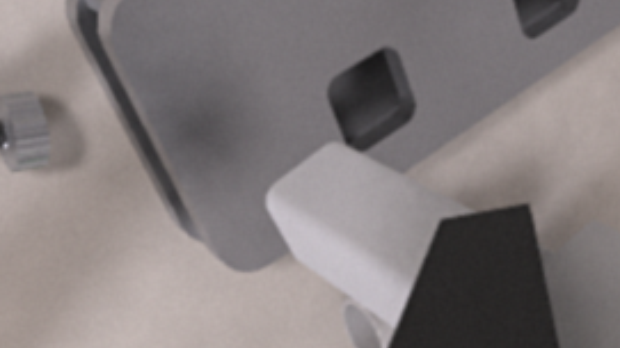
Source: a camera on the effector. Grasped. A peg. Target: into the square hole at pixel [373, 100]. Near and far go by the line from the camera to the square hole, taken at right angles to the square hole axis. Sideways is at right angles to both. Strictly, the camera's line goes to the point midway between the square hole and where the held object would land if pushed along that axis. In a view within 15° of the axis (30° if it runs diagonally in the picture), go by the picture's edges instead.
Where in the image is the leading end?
(321, 202)

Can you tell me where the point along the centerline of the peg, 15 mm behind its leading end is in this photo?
(366, 230)

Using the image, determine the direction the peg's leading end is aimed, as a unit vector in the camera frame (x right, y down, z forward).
[-0.60, -0.27, 0.75]

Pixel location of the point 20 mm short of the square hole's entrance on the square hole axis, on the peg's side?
(429, 124)

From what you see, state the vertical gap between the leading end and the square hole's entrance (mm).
25

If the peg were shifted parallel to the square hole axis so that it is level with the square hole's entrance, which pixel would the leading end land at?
(255, 162)

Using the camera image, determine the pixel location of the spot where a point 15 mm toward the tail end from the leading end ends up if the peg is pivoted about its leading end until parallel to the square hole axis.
(366, 230)

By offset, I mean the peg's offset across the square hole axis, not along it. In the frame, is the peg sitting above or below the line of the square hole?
Below

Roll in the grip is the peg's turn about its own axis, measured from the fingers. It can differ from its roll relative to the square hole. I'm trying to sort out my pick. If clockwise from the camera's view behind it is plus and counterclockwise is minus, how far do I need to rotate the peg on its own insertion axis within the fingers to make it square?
8°

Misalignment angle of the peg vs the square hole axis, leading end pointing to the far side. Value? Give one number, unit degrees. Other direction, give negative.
0

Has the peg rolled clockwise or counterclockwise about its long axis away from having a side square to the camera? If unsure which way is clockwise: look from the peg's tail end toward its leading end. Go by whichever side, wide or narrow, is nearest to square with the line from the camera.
Clockwise

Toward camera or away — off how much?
18 mm toward the camera.

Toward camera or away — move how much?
18 mm away from the camera.
